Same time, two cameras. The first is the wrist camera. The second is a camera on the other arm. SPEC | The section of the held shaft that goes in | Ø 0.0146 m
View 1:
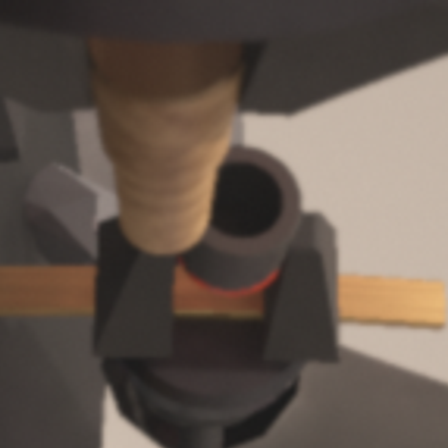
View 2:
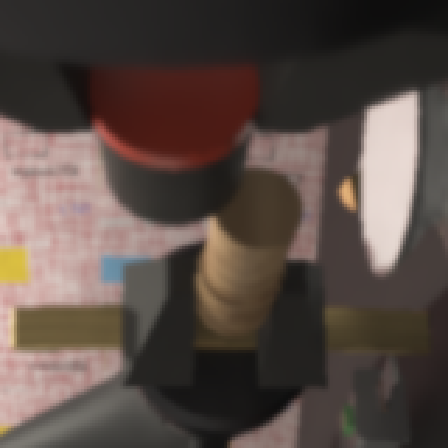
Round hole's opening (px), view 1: (241, 199)
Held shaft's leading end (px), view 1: (163, 212)
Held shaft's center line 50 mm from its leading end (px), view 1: (165, 56)
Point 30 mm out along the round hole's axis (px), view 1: (260, 119)
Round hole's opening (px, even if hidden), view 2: (174, 164)
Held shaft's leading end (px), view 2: (258, 206)
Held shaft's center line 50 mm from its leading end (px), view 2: (234, 295)
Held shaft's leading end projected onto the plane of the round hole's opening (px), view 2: (261, 194)
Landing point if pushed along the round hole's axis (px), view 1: (163, 223)
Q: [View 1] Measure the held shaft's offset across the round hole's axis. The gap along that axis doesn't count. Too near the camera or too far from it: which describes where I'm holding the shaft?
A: Too near the camera.
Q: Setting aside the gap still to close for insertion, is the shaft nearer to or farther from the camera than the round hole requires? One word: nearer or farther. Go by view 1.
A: nearer
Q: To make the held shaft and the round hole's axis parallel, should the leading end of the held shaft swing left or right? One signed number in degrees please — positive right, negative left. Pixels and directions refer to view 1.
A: 0
